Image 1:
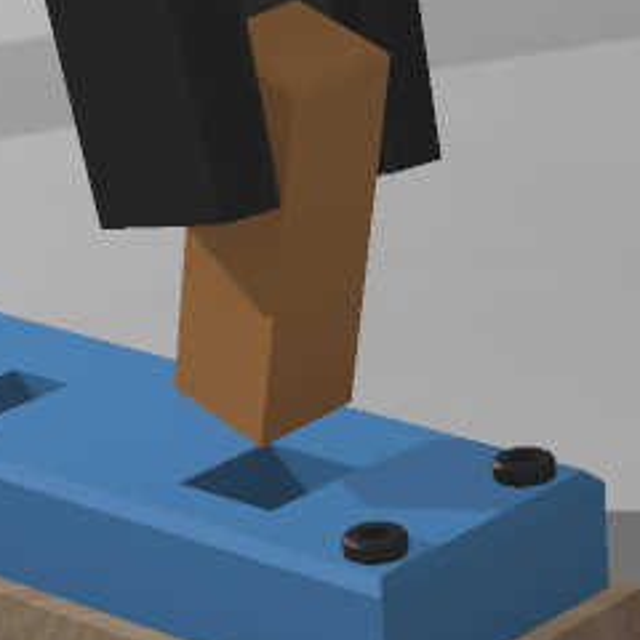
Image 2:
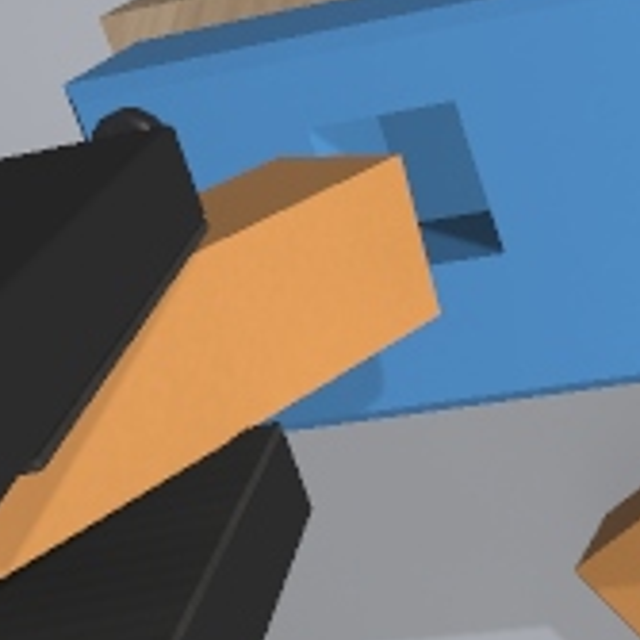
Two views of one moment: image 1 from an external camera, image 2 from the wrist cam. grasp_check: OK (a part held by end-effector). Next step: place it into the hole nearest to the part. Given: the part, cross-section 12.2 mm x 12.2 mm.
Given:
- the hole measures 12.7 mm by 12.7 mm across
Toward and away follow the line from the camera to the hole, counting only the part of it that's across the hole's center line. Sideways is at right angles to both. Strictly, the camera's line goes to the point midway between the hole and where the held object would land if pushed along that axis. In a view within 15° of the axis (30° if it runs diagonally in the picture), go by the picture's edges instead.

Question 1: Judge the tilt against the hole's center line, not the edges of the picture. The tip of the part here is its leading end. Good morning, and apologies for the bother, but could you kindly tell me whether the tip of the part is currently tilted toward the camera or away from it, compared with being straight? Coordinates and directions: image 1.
Away

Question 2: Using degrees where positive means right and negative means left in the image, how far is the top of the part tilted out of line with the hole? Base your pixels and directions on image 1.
8°

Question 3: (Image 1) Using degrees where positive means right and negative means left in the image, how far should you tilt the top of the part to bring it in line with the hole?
-8°

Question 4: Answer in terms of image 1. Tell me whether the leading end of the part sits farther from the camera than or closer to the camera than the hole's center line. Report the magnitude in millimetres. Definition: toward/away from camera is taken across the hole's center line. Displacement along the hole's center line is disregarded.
0 mm

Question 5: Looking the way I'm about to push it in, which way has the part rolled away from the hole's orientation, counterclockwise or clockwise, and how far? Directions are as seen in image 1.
Clockwise, 3°.

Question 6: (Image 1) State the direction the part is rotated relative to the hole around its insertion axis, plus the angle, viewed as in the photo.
clockwise, 3°

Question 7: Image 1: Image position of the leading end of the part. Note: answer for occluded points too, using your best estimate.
(262, 400)

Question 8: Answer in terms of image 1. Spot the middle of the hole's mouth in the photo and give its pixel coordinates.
(269, 475)

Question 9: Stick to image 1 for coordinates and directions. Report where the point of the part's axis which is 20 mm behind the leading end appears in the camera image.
(278, 228)

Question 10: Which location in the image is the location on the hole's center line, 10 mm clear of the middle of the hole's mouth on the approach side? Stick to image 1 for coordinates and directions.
(261, 381)

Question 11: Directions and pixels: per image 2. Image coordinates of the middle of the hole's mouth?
(406, 191)

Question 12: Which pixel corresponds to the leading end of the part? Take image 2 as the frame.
(363, 232)

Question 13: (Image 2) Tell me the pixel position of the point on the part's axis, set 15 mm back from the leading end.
(213, 310)

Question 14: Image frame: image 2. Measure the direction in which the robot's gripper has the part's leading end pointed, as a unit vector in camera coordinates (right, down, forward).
[0.49, -0.33, 0.80]

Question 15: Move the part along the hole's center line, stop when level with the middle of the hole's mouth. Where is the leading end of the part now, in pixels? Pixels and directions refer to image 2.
(406, 191)

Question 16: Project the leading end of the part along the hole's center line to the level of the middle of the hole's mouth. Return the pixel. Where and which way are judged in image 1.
(269, 475)
